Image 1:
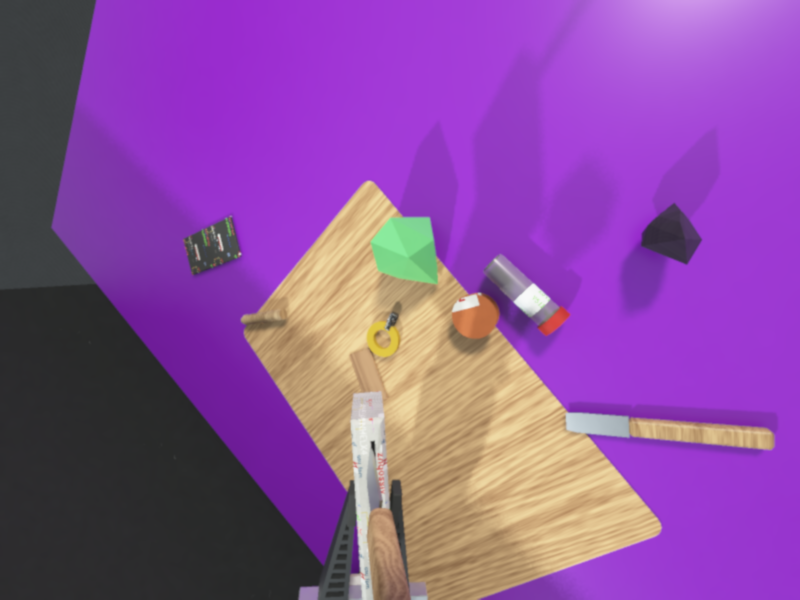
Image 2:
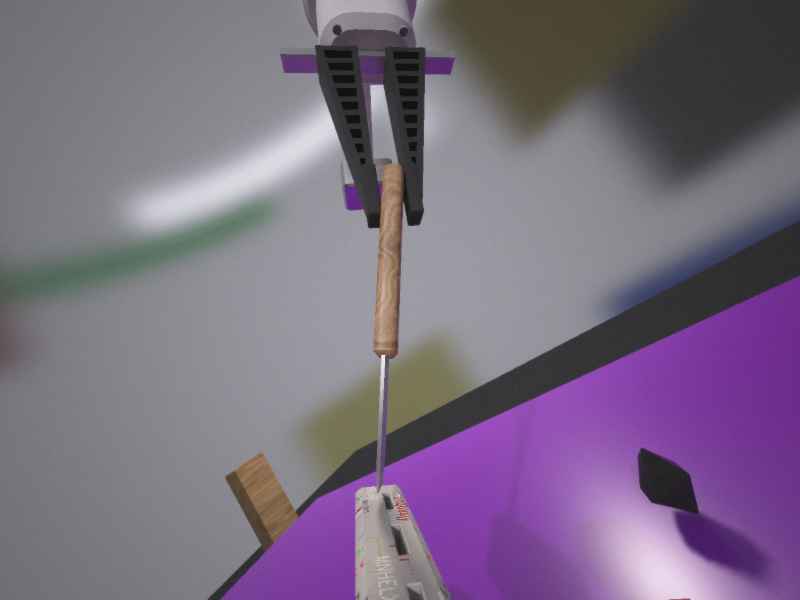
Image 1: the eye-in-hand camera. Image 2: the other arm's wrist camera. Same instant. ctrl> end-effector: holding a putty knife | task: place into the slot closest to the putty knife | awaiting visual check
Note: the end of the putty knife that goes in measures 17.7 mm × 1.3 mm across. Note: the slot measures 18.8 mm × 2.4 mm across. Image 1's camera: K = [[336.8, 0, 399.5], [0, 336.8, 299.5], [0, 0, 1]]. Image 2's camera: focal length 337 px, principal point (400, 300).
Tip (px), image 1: (368, 461)
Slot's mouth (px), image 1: (373, 457)
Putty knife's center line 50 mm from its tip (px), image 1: (379, 529)
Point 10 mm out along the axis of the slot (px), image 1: (374, 468)
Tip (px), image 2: (379, 487)
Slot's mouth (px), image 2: (388, 500)
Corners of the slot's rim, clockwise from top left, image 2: (382, 492), (389, 492), (394, 508), (387, 509)
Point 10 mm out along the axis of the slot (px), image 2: (387, 468)
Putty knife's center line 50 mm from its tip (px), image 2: (386, 347)
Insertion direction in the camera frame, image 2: [0.05, 0.96, -0.26]
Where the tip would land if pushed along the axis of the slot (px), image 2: (380, 500)
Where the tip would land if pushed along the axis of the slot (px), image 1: (368, 457)
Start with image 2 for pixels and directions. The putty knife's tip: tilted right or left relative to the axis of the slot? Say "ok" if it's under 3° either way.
Left
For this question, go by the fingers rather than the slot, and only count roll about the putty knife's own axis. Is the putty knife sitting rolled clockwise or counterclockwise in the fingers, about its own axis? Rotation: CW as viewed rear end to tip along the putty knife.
Clockwise
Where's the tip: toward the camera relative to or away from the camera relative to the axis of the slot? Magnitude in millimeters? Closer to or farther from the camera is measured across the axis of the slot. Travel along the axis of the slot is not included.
Away, 0.5 mm
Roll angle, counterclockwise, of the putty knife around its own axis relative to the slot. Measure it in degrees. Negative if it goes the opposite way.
-10.0
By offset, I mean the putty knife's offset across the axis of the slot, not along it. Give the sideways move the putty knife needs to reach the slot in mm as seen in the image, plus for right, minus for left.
+2.8 mm
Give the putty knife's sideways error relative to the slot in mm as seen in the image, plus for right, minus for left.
-2.8 mm
